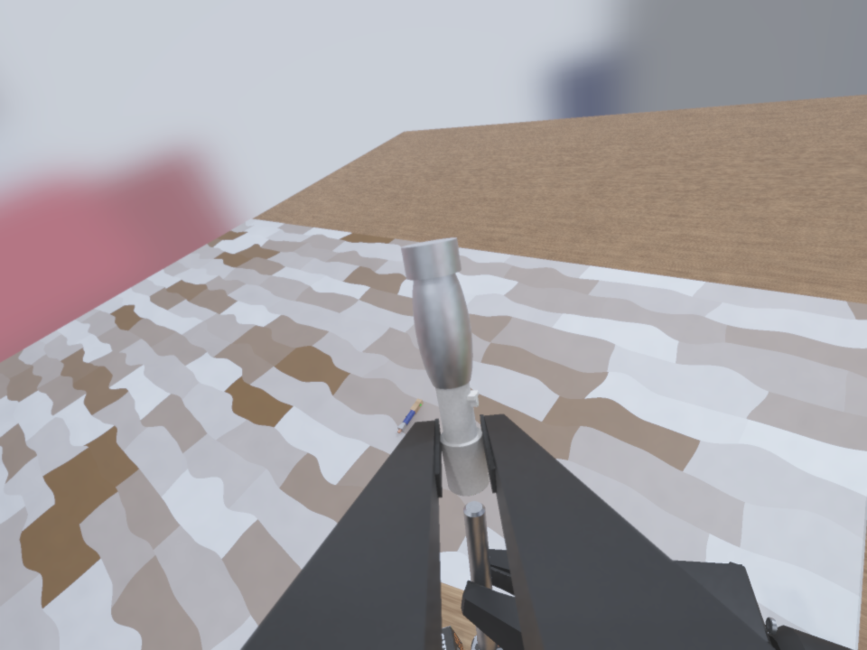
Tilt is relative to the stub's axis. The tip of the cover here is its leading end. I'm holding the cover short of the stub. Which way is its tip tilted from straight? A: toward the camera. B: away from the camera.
A
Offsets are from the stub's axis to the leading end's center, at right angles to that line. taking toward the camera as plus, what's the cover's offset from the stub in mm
+8.3 mm
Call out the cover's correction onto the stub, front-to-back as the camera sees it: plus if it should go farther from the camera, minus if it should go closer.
+8.3 mm
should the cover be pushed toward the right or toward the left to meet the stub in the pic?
toward the right
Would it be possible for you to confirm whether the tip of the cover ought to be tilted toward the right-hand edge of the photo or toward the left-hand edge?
It ought to be tilted toward the left-hand edge.
